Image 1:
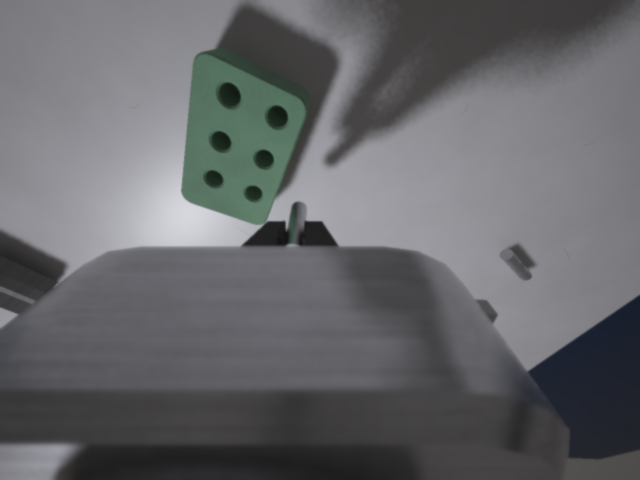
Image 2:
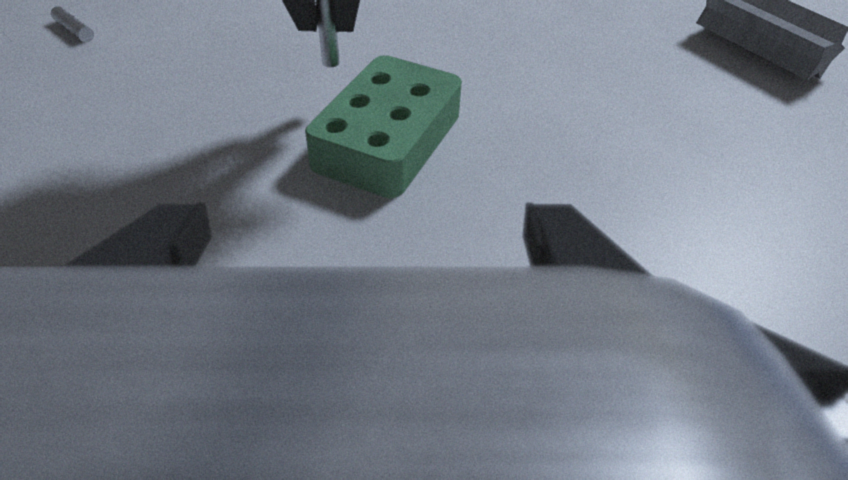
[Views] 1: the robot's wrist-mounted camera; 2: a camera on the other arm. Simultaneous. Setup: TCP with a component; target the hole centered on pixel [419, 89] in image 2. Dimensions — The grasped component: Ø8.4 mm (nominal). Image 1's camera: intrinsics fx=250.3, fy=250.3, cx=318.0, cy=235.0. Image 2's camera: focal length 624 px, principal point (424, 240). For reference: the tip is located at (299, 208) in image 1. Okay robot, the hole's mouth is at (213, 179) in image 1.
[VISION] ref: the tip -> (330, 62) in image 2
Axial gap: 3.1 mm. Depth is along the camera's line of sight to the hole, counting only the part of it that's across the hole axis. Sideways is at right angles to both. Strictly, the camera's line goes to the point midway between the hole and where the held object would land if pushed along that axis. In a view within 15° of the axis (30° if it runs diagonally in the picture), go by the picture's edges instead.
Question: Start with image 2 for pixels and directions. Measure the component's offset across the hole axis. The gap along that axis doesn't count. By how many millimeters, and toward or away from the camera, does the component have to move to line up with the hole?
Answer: 18.8 mm toward the camera.
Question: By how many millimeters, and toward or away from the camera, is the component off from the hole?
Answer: 18.8 mm away from the camera.
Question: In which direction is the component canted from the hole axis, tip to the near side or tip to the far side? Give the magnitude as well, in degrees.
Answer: 0.0°
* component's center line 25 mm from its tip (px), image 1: (294, 239)
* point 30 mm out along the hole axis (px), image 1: (188, 213)
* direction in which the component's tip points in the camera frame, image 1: [0.02, -0.64, 0.77]
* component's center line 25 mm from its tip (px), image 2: (326, 12)
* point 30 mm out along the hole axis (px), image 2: (420, 28)
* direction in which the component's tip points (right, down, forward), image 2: [-0.03, 0.68, 0.73]
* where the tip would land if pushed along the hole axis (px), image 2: (331, 68)
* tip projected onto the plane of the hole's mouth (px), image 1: (299, 205)
